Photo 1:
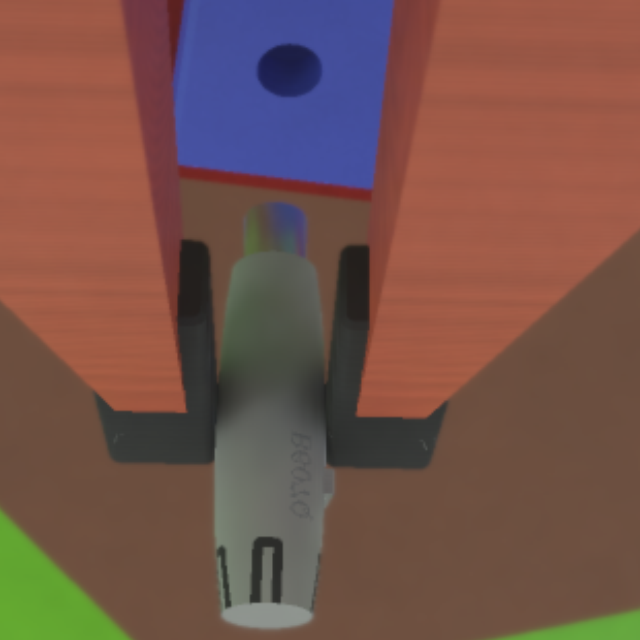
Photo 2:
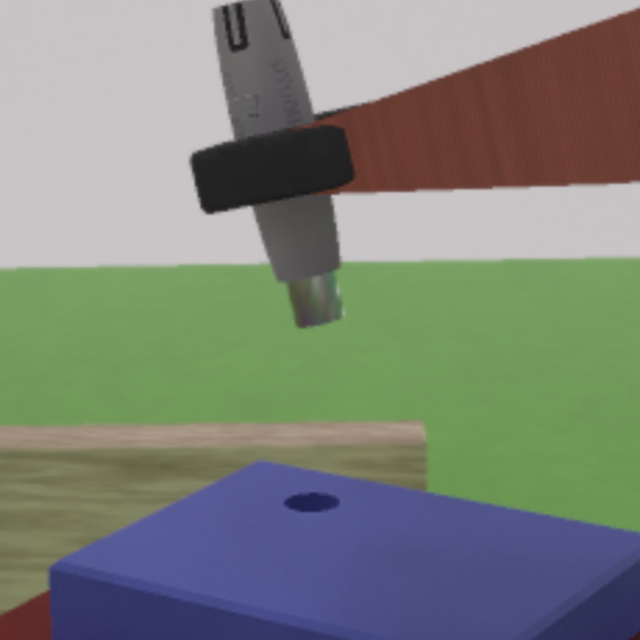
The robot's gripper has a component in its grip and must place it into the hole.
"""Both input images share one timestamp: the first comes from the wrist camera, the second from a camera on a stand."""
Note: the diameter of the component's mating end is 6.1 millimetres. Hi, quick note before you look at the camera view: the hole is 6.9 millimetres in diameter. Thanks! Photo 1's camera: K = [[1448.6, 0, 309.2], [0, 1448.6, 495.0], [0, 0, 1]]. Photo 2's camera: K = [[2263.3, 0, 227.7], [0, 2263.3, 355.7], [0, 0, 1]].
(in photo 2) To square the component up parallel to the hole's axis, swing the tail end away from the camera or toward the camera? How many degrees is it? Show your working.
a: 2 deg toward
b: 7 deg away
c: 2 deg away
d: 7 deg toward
If it were straight, the component would be seen about 75° from end-on
It's seen about 82° from end-on
Its tail end leans 82 - 75 = 7° away from the camera, so its leading end points toward the camera
So: d

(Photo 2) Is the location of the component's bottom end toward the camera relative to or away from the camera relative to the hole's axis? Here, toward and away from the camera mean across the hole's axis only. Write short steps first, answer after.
Photo 2: leading end at (320,321), hole at (311,502)
Photo 1: leading end at (275,218), hole at (289,71)
Let g be the gap along the axis, d the offset away from photo 2's camera, and s the offset to the right in photo 2
s ≈ 1.5 mm
In photo 2 it looks 21.7 mm out along the axis: 0.94 g + 0.34 d = 21.7
In photo 1 it looks -1.8 mm across the axis (right is positive): -0.93 d - 0.36 s = -1.8
Solving: g = 22.6 mm, d = 1.4 mm
So: Away

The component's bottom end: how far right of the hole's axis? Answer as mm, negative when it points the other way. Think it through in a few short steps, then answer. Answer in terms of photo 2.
Leading end at (320,321), hole at (311,502)
Gap along the axis ≈ 22.6 mm
Pushed straight in, it lands at (323,498)
Its miss has a component of 12.0 px right
Scale that way ≈ 8.14 px/mm
Offset = 12.0 / 8.14 = 1.5 mm
So: 1.5

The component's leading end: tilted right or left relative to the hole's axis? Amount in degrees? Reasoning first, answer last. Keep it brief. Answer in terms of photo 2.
Leading end at (320,321)
30 mm back along its center line: (262,77)
If it were straight, that would be at (315,73)
The difference has a component of 53.6 px left
At about 8.5 px/mm, that's 53.6 / 8.5 = 6.3 mm
Its tail end leans asin(6.3 / 30) = 12° that way, so its leading end points right
So: Right, 12 deg
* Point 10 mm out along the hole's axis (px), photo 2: (310,424)
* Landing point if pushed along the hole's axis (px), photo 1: (272,64)

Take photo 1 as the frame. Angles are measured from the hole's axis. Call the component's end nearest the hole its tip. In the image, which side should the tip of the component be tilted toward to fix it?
Left

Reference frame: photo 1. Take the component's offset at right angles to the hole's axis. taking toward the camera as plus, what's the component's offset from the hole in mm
+0.9 mm

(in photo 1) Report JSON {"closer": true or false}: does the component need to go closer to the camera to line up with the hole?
{"closer": false}
